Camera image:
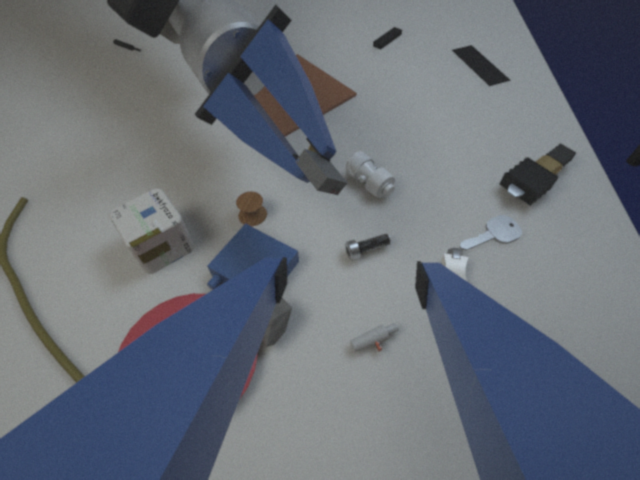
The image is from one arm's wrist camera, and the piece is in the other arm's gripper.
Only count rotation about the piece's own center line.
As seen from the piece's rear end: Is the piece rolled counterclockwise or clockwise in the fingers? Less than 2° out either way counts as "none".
Clockwise
